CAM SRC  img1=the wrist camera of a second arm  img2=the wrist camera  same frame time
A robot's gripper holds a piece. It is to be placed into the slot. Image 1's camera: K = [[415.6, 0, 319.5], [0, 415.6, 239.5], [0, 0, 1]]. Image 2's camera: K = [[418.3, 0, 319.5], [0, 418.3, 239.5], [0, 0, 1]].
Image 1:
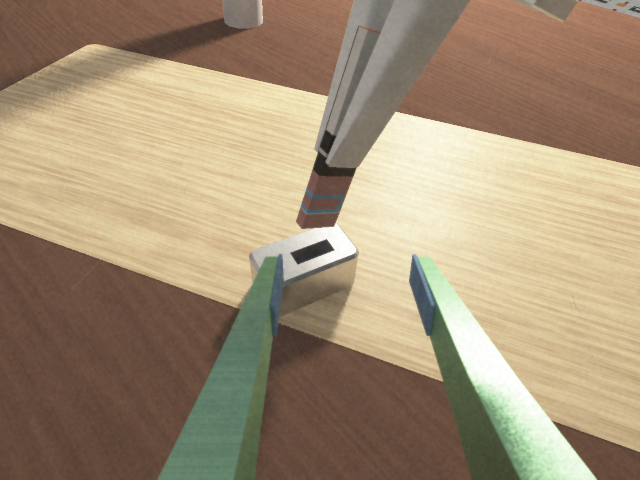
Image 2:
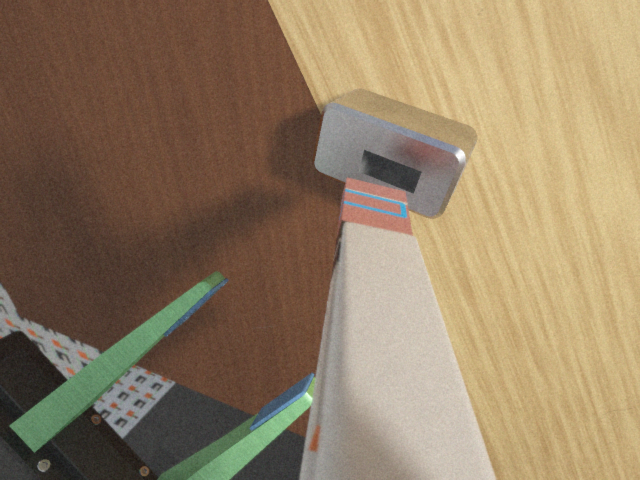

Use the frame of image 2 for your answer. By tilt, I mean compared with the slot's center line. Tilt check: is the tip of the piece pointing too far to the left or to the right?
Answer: left

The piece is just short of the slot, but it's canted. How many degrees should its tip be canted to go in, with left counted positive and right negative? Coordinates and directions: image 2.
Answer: -20.2°

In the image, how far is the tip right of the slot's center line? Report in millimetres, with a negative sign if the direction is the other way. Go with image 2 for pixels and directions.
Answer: 1

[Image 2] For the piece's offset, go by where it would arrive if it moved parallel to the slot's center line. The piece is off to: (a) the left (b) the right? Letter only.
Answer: b
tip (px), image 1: (315, 224)
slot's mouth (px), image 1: (312, 251)
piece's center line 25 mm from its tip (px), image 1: (331, 179)
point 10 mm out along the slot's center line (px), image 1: (313, 238)
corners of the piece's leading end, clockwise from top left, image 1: (295, 222), (327, 220), (334, 227), (301, 229)
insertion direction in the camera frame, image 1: [-0.04, 0.68, 0.74]
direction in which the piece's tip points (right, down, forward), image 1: [-0.29, 0.80, 0.52]
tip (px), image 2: (373, 192)
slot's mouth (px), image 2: (388, 171)
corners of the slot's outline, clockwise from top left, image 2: (364, 149), (421, 171), (413, 193), (358, 171)
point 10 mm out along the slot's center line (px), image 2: (379, 182)
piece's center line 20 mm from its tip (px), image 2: (374, 223)
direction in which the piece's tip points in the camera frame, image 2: [0.10, -0.52, 0.85]
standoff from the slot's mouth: 19 mm
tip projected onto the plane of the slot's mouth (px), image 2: (391, 171)
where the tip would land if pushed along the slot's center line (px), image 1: (313, 250)
